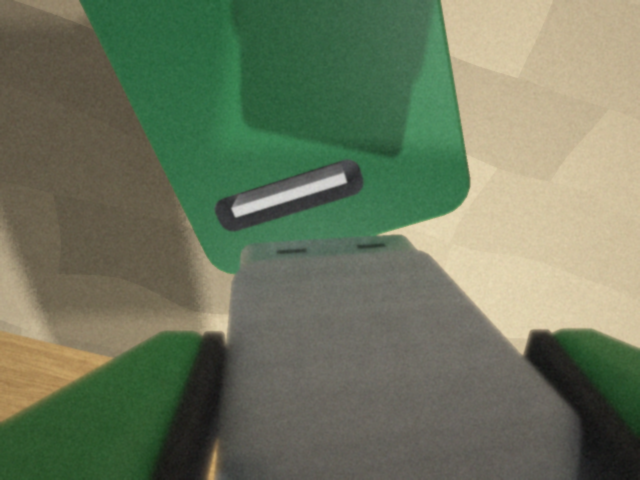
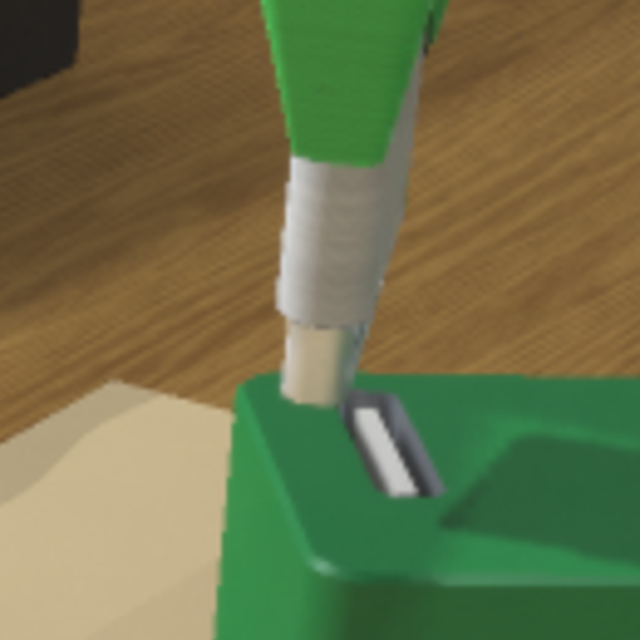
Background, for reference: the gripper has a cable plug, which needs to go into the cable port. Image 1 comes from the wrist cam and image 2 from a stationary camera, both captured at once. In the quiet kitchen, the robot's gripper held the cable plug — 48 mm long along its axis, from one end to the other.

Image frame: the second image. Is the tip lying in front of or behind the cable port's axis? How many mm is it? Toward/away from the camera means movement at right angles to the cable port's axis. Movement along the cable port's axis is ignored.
In front, 7 mm

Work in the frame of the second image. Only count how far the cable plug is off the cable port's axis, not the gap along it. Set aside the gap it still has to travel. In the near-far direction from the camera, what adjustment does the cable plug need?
Move it farther from the camera.

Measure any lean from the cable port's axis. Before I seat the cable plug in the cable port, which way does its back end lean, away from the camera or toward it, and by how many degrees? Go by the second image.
Toward the camera, by 8 degrees.

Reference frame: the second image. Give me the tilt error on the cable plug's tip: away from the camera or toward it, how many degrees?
Away from the camera, 8°

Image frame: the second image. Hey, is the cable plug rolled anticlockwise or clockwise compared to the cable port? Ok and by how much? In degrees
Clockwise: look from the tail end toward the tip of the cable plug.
Clockwise, 18°

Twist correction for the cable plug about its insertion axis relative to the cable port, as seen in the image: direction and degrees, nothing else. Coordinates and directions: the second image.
counterclockwise 18°

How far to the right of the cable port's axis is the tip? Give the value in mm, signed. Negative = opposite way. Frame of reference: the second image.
-7

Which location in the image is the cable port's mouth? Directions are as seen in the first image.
(288,196)

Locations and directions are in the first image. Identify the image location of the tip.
(327,255)

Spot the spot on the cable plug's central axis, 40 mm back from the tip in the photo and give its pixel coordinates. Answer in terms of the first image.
(401,448)

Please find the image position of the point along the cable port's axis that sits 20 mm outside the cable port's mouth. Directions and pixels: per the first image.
(280,238)

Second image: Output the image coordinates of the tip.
(332,338)

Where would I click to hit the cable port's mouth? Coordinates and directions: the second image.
(387,442)

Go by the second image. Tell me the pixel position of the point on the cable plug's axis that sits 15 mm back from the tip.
(346,213)

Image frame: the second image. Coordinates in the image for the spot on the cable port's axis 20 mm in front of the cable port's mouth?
(405,269)

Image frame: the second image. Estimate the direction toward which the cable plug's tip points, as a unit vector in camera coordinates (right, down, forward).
[-0.03, 0.83, 0.56]

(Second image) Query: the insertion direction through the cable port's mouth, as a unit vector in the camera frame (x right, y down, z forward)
[-0.04, 0.90, 0.44]

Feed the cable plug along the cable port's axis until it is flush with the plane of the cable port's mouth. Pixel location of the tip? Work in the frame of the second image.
(320,459)

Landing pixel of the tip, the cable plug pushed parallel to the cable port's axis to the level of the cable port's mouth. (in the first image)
(325,225)

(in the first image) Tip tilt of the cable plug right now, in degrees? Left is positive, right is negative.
+8°

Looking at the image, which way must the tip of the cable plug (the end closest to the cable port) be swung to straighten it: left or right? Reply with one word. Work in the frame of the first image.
right
